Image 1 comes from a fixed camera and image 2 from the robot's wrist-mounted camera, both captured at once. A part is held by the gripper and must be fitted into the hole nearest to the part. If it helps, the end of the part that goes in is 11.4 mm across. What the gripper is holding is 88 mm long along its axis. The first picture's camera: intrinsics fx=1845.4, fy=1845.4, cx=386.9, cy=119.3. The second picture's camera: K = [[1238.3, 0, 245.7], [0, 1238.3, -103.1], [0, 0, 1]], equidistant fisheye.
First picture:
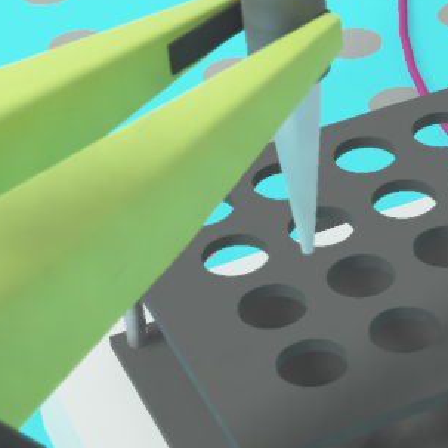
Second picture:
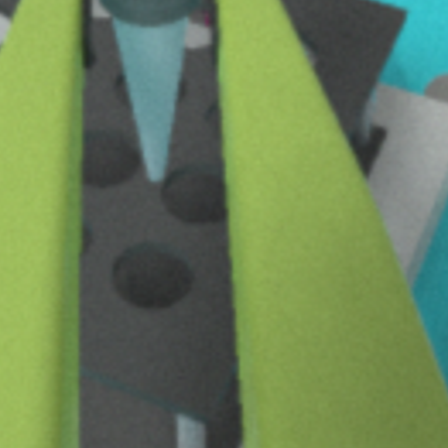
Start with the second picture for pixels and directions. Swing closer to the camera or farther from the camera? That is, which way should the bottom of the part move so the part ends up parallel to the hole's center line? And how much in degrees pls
0 degrees
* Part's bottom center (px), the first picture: (308, 250)
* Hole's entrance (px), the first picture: (312, 362)
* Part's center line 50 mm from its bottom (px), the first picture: (285, 21)
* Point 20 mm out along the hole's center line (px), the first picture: (304, 282)
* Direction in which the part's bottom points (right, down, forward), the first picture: [0.05, 0.84, 0.55]
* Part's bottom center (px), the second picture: (156, 175)
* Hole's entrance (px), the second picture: (152, 274)
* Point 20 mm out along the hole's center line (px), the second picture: (149, 207)
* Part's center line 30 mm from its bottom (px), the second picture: (151, 43)
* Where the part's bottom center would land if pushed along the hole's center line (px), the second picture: (159, 272)
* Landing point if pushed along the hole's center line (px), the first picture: (319, 363)
